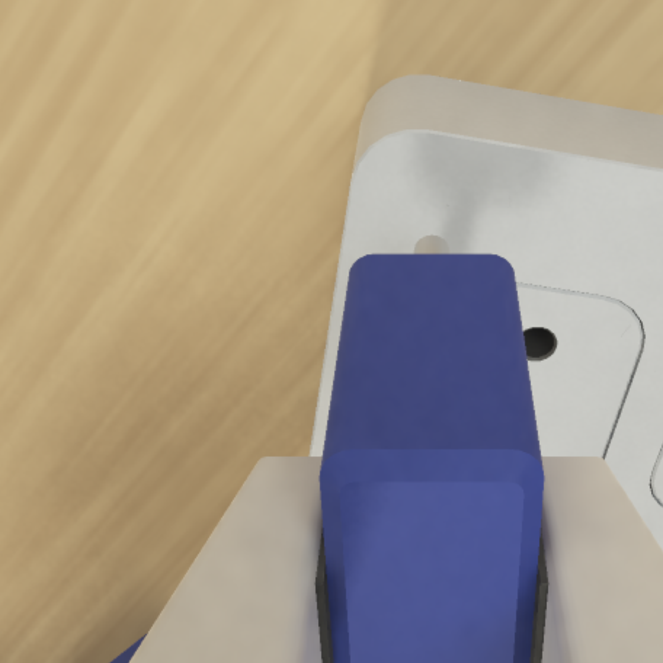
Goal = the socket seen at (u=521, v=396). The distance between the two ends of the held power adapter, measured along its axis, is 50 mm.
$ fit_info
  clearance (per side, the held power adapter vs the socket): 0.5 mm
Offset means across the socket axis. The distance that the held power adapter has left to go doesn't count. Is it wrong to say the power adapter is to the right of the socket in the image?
Yes

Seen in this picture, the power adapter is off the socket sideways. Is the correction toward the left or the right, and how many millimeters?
Toward the right, 11 mm

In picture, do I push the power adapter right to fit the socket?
Yes

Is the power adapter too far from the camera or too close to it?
Too close to the camera, by 22 mm.

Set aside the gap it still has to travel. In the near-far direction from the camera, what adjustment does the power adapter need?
Move it farther from the camera.

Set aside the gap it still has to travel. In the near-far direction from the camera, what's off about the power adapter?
It's too near the camera.

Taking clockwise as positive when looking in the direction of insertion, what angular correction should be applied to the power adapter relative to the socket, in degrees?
10°
